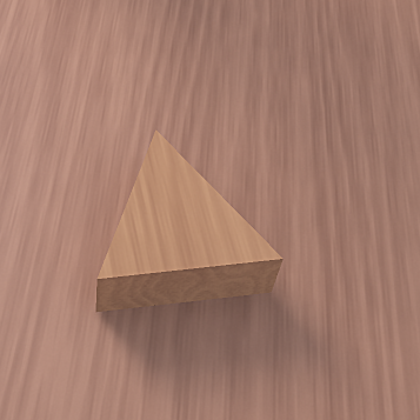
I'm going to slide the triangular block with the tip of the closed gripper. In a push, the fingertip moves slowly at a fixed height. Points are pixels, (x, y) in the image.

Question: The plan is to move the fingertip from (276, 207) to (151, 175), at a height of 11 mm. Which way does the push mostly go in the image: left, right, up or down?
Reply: left

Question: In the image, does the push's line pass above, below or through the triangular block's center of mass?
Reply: Above it

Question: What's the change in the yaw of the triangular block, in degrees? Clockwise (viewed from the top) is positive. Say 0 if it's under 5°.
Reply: -25
